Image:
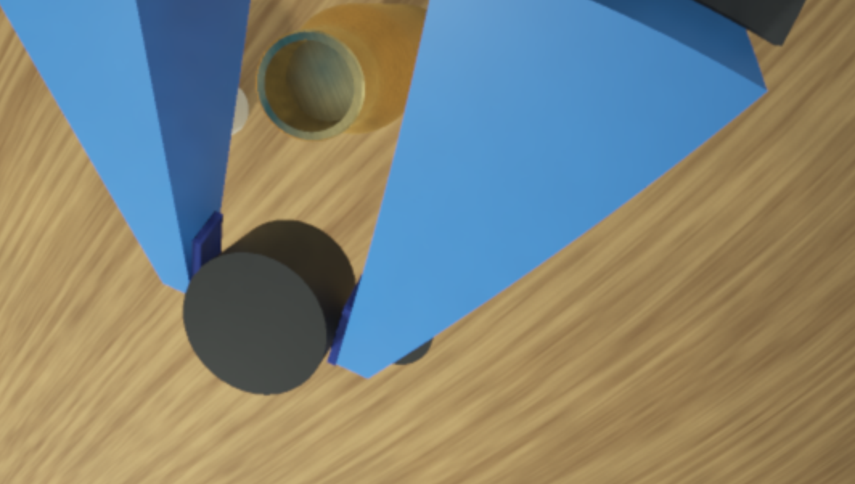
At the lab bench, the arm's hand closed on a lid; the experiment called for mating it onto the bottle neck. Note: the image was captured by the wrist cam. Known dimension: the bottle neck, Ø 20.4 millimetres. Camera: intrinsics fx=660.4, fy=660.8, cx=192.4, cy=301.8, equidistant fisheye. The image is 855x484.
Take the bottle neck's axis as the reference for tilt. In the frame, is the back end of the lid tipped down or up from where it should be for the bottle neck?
up

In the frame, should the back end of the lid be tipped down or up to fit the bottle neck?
down

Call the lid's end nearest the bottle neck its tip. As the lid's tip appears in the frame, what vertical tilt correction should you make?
Tip tilted up

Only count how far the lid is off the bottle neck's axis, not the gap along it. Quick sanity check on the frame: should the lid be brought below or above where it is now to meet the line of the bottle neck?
Above

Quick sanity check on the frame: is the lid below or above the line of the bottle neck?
Below

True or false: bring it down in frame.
False
